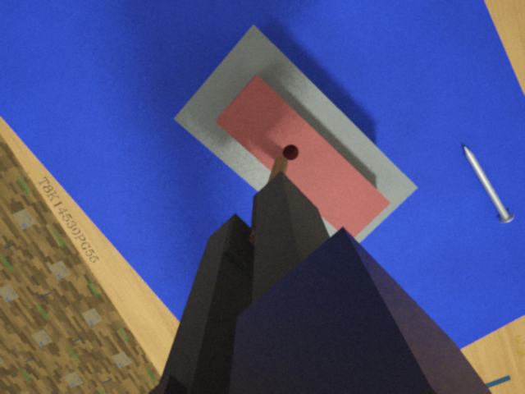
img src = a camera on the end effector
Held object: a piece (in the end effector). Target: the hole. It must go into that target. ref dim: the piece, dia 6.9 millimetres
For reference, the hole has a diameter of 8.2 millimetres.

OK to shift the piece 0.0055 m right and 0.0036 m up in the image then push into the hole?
Not yet. Swing the piece's tail end 11° right and 10° up in the image, pivoting on its tip. Then make that move, and push it straight in.
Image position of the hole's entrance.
(290, 152)
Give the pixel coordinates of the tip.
(281, 163)
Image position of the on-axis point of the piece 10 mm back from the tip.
(278, 171)
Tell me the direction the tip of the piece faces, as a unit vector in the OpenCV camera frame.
[0.15, -0.47, 0.87]
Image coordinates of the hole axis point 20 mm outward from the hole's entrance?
(295, 161)
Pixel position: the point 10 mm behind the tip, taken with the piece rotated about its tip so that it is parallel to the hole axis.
(283, 167)
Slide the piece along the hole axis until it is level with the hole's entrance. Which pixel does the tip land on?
(279, 159)
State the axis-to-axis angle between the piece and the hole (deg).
15°
